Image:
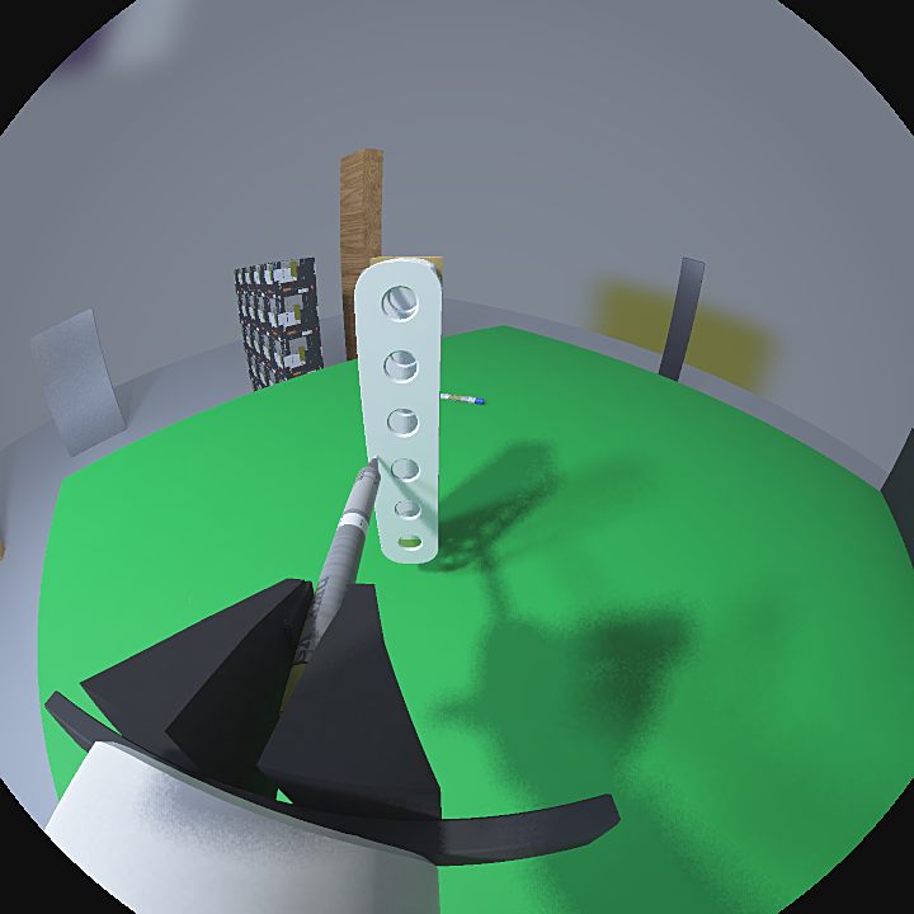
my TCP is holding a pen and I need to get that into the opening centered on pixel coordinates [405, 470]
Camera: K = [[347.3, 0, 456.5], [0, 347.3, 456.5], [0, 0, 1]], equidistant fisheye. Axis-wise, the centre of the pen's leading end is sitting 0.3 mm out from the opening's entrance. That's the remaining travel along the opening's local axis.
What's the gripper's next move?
Swing the pen's rear end 10° to the far side, pivoting on its leading end. Move the pen 17 mm right and 7 mm to the far side. Then guide it straight in.
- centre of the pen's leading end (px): (376, 456)
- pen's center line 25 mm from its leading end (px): (369, 477)
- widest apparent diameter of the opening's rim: 27 px
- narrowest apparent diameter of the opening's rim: 21 px
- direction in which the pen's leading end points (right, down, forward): [-0.07, -0.41, 0.91]
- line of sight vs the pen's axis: 25°
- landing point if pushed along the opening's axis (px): (376, 455)
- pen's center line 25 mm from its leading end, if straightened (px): (369, 486)
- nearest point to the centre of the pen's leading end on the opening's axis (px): (405, 471)
